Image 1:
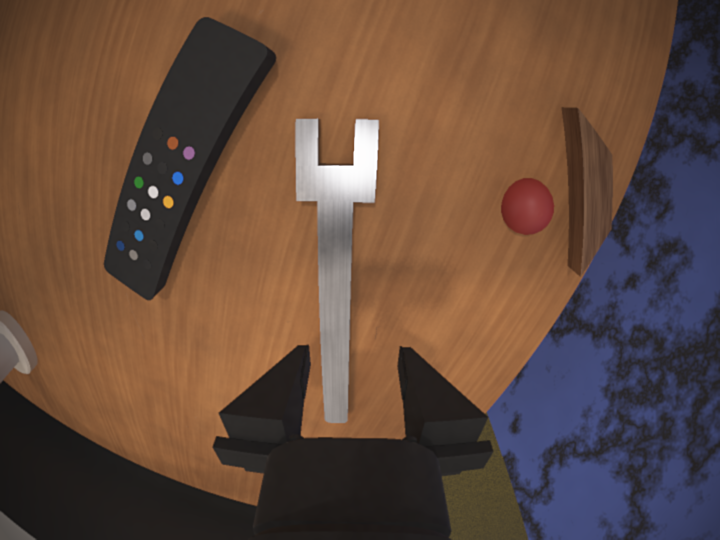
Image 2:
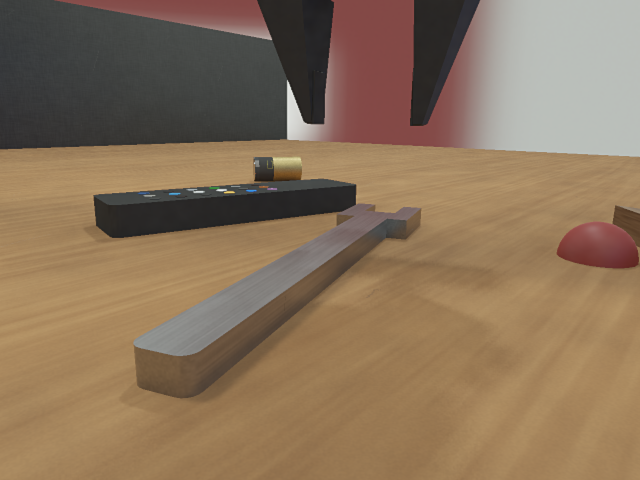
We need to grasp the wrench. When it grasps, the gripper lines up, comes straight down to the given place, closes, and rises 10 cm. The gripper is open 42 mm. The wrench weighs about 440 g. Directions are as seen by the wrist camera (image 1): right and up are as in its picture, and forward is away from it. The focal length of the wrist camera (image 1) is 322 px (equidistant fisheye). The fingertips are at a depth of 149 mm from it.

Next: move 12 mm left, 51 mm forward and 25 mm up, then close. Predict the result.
It's held firmly, and lifts cleanly.
